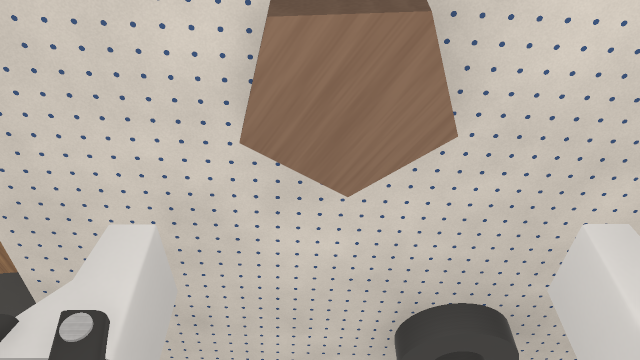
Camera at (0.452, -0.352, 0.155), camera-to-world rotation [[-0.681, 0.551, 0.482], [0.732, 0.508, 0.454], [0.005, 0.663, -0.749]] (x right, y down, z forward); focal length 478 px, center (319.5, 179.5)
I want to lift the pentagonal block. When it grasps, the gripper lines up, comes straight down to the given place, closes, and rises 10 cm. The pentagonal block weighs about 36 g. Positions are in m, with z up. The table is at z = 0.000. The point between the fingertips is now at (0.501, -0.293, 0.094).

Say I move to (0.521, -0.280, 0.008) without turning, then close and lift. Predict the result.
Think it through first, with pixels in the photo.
Open fingertips: (226, 117) and (442, 117)
Their height above the table: 0.008 m
Way in: a finger hits the pentagonal block at (451, 102).
Answer: A finger hits the pentagonal block on the way in.

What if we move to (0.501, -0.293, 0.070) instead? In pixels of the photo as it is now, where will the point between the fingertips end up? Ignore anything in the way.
(358, 181)

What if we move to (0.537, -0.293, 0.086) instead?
(259, 304)
